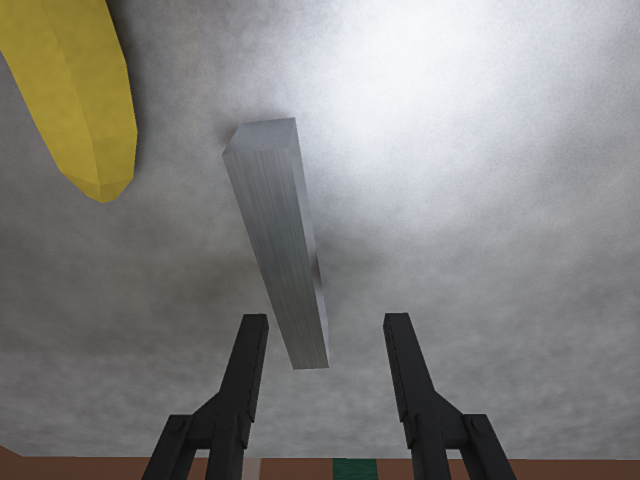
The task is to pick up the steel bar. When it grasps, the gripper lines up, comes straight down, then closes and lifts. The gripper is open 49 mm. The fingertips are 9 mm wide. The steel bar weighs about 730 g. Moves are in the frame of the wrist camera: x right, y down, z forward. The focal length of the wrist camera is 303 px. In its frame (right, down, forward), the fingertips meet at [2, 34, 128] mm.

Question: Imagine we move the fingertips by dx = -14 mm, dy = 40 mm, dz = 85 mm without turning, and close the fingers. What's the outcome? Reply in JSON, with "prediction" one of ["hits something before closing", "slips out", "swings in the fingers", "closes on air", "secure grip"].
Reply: {"prediction": "closes on air"}
